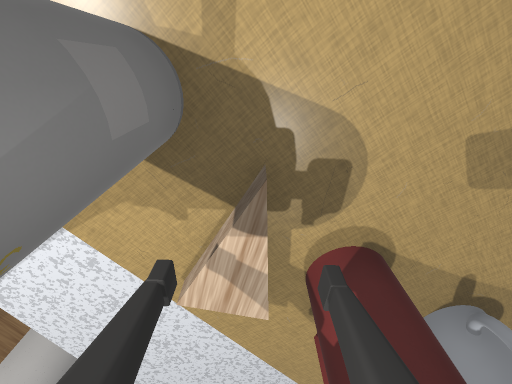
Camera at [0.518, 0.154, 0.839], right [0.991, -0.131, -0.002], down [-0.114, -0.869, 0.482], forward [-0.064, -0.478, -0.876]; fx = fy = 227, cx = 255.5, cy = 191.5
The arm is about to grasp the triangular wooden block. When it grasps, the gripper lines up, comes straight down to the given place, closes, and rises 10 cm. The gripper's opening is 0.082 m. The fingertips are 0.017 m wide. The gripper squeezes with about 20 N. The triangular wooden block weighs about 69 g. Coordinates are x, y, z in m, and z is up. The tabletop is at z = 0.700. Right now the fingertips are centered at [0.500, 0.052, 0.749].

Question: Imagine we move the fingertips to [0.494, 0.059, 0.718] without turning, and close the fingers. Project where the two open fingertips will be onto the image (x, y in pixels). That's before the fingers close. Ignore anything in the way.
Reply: [178, 229] and [299, 233]

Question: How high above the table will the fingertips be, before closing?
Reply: 0.018 m

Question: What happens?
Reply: It's held firmly, and lifts cleanly.

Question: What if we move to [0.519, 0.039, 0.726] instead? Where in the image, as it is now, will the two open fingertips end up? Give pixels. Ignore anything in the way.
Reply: [219, 256] and [339, 260]

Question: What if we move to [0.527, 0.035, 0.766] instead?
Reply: [225, 315] and [378, 319]
